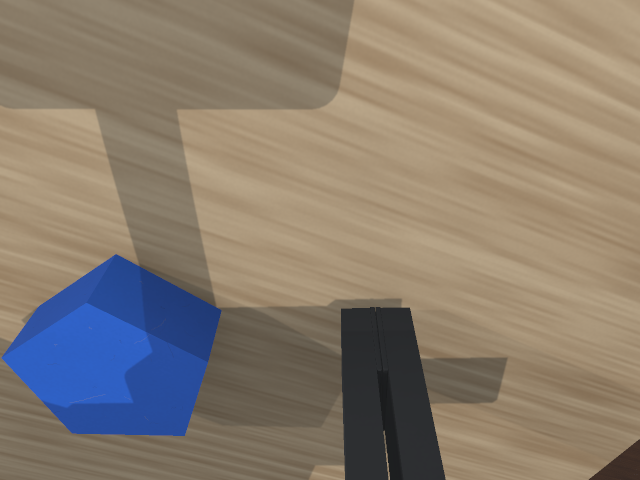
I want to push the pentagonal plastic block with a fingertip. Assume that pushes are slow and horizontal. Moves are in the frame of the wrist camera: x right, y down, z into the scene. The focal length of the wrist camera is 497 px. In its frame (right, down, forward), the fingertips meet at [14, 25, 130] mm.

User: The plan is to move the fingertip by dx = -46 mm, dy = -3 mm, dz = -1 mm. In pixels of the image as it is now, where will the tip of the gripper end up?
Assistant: [195, 326]

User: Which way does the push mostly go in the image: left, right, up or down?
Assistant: left

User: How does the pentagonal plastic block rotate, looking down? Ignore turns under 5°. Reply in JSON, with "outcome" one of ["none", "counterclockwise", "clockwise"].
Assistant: {"outcome": "counterclockwise"}
